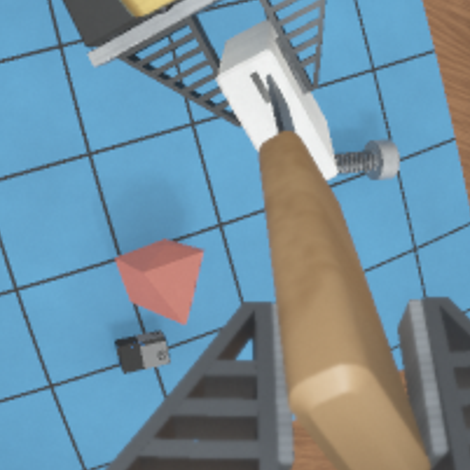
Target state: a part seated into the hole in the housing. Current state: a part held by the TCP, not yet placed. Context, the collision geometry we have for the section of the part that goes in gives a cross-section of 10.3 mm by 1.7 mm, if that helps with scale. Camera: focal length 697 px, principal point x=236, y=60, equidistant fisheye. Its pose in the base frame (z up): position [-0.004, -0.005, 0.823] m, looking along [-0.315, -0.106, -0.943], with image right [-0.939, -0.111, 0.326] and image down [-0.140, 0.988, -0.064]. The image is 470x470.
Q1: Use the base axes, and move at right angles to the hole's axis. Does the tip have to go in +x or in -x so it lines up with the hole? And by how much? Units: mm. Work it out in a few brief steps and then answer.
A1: Move right ≈ -4.1 mm, along [-0.92, -0.10, 0.37]
Move away from the camera ≈ 4.0 mm, along [-0.23, 0.92, -0.31]
x: -4.1 × -0.92 + 4.0 × -0.23 = 2.9 mm
So: +x, 2.9 mm
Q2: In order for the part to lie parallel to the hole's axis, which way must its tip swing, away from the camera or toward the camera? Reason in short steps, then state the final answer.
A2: If it were straight, the part would be seen about 17° from end-on
It's seen about 16° from end-on
Its back end leans 17 - 16 = 1° toward the camera, so its tip points away from the camera
So: Toward
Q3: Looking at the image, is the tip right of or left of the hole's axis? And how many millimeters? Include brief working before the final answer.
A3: Tip at x=274, y=83, hole at x=261, y=88
Gap along the axis ≈ 7.9 mm
Pushed straight in, it lands at x=274, y=75
Its miss has a component of 13.0 px right
Scale that way ≈ 3.2 px/mm
Offset = 13.0 / 3.2 = 4.1 mm
So: Right, 4.1 mm
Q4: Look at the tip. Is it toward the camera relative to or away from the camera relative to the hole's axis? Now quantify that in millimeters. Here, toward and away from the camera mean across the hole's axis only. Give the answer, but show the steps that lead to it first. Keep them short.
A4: Tip at x=274, y=83, hole at x=261, y=88
Gap along the axis ≈ 7.9 mm
Pushed straight in, it lands at x=274, y=75
Its miss has a component of 12.3 px toward the camera
Scale that way ≈ 3.06 px/mm
Offset = 12.3 / 3.06 = 4.0 mm
So: Toward, 4.0 mm
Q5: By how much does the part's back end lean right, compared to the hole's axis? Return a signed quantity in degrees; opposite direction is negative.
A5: +3
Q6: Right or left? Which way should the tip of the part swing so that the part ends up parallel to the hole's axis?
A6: Right
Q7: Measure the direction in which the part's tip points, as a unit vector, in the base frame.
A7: [-0.26, -0.33, -0.91]
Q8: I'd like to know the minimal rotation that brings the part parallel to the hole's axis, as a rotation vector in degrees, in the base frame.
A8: [-3, 3, 0]
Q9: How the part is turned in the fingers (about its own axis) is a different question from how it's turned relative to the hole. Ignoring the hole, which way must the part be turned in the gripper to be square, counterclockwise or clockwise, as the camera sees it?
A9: It must be turned clockwise in the gripper.
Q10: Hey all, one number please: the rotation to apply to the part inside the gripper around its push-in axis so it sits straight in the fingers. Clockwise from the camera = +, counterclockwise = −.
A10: 31°
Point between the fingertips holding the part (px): x=343, y=314
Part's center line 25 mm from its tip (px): x=281, y=108
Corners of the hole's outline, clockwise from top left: x=249, y=74, x=256, y=71, x=273, y=101, x=266, y=104
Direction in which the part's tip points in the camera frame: [-0.01, -0.23, 0.97]
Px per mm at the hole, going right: 3.2
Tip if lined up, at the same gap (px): x=261, y=95
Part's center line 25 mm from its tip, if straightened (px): x=275, y=111
